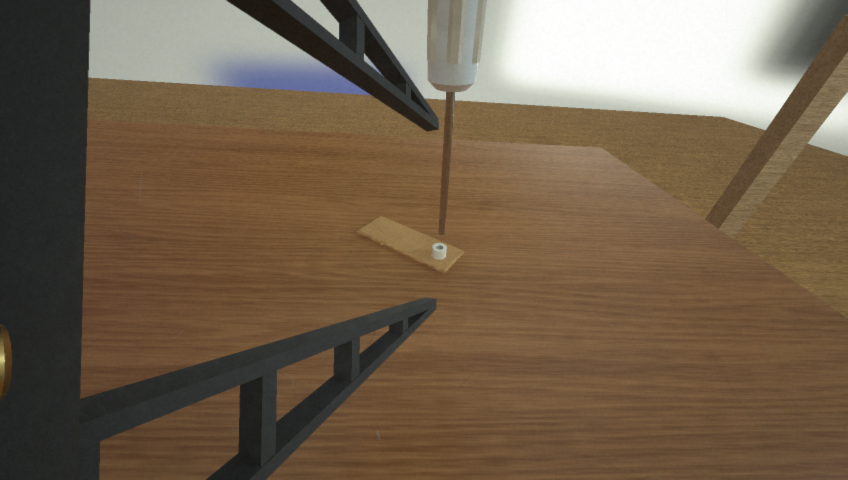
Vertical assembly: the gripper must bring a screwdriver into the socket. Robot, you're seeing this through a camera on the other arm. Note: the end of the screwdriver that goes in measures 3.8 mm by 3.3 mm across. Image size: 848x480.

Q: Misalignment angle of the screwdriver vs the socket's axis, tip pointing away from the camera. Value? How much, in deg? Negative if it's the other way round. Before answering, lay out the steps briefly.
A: If it were straight, the screwdriver would be seen about 56° from end-on
It's seen about 53° from end-on
Its back end leans 56 - 53 = 3° towards the camera, so its tip points away from the camera
Final answer: 3
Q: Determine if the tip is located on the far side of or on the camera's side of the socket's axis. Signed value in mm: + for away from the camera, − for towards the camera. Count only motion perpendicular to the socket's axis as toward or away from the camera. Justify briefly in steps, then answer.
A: Tip at (441, 233), socket at (439, 247)
Gap along the axis ≈ 8.2 mm
Pushed straight in, it lands at (440, 245)
Its miss has a component of 1.7 px away from the camera
Scale that way ≈ 1.06 px/mm
Offset = 1.7 / 1.06 = 1.6 mm
Final answer: 1.6
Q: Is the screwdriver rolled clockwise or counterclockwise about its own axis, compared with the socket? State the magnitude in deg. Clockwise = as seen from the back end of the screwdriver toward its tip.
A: Unclear from this view: probably between 33° clockwise and 25° counterclockwise. I'd look again from closer, or from another side.
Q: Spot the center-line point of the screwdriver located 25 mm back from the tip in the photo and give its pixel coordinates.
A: (444, 193)
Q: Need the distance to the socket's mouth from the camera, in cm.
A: 17.1 cm
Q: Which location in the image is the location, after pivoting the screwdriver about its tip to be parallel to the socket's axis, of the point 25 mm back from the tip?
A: (446, 191)
